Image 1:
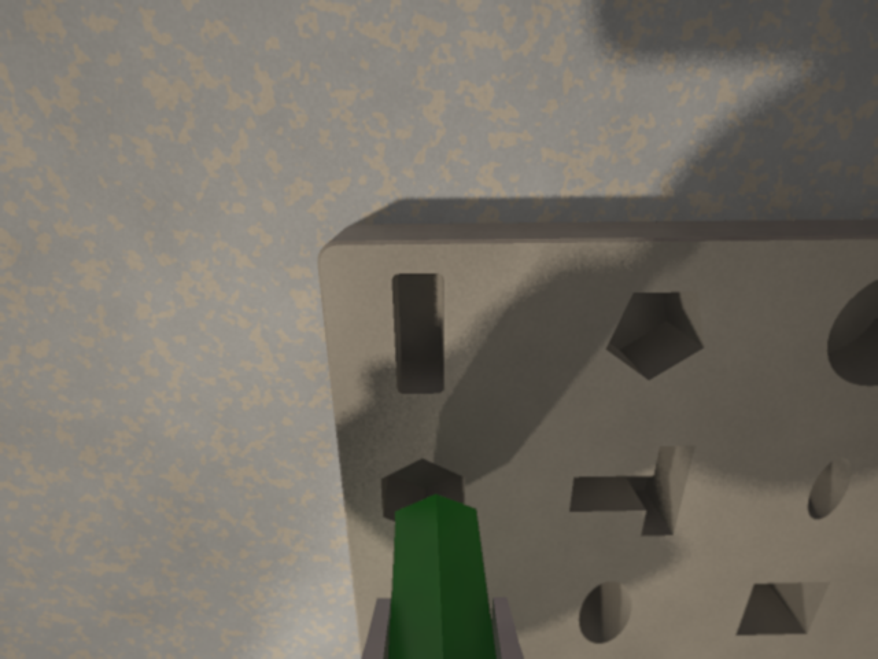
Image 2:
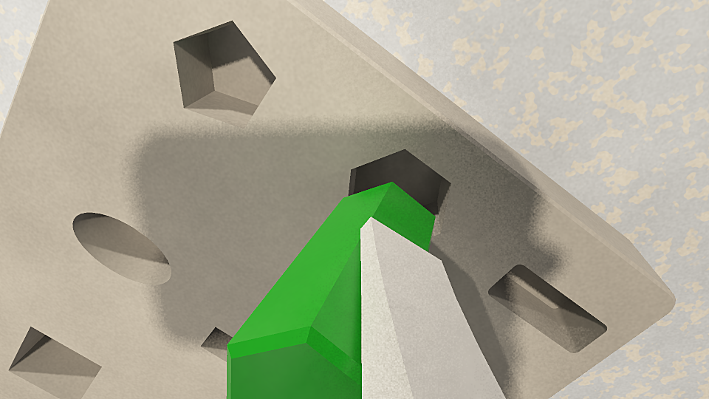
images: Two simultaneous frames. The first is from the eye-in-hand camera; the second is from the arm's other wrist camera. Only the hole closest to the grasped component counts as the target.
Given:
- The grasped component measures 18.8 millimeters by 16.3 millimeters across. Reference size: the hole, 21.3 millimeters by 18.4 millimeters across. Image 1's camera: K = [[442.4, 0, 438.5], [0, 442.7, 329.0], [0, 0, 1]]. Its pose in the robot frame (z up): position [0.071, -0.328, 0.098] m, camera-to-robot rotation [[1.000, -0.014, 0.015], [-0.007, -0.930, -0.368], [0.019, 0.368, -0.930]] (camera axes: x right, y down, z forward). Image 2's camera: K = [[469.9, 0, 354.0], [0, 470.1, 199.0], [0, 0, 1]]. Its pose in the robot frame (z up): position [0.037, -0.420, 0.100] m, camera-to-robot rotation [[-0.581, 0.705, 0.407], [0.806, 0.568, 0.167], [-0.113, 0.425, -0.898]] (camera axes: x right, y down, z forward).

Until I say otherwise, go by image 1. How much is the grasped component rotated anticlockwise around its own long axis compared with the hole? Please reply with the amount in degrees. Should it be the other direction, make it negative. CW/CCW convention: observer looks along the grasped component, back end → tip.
0
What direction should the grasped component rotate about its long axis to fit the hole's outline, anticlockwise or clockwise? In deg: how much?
0°
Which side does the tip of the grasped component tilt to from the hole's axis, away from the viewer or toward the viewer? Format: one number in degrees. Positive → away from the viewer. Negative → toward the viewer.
-9
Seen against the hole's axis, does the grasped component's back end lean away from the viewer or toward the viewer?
Away
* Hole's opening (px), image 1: [423, 497]
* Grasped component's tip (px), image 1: [436, 520]
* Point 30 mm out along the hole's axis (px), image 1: [420, 634]
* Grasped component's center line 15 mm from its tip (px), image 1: [439, 595]
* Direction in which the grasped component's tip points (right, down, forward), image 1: [-0.04, -0.51, 0.86]
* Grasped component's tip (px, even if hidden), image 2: [385, 229]
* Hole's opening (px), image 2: [396, 202]
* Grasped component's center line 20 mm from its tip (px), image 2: [358, 287]
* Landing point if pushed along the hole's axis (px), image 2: [387, 212]
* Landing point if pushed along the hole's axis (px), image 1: [435, 497]
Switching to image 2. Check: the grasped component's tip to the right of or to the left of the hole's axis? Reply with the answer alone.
Left
